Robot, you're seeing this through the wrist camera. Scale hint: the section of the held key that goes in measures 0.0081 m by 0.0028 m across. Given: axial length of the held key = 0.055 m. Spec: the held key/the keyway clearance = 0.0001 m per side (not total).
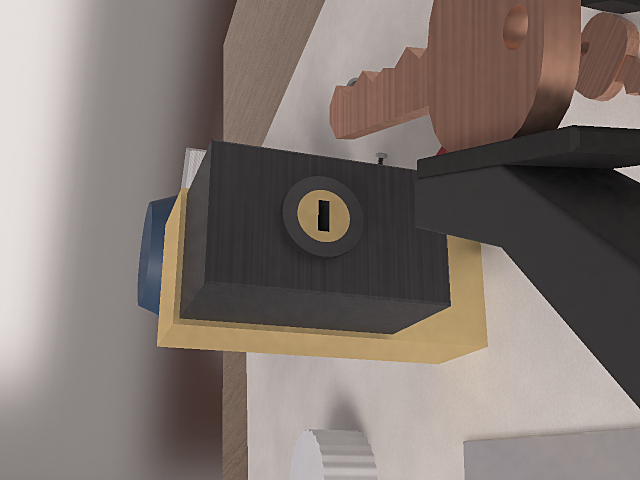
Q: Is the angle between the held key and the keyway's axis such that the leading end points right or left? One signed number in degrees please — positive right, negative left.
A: -1.4

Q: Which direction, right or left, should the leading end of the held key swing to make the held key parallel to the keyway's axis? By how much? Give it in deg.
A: Right, 1.4°

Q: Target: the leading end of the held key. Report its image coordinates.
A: (337, 115)

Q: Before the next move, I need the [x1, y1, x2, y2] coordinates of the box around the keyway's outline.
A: [318, 199, 329, 232]

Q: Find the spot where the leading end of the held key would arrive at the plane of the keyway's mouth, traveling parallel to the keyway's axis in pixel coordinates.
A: (233, 253)

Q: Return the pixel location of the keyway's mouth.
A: (323, 215)

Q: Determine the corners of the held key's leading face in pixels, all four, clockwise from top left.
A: (329, 106), (346, 107), (346, 123), (329, 122)

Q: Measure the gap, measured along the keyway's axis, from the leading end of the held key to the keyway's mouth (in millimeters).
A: 72.8 mm

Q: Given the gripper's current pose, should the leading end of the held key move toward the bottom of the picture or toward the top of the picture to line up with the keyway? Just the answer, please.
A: Up

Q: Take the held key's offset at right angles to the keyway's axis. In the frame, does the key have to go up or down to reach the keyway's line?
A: It has to go up in the frame.

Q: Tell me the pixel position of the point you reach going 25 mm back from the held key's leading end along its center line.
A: (409, 84)

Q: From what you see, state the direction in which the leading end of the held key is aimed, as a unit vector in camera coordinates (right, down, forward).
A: [-0.33, 0.00, 0.94]

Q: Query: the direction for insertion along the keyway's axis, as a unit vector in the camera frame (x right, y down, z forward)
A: [-0.32, 0.31, 0.89]

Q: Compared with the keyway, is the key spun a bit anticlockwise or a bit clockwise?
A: anticlockwise

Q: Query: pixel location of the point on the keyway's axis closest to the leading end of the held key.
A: (465, 70)

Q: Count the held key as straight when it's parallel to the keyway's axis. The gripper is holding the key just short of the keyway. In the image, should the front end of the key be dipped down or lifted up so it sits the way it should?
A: down

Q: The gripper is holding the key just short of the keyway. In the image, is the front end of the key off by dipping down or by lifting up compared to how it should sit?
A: up

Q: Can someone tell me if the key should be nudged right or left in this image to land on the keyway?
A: It should be nudged right.

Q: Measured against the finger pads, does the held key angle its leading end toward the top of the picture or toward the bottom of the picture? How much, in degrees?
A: 0.0°
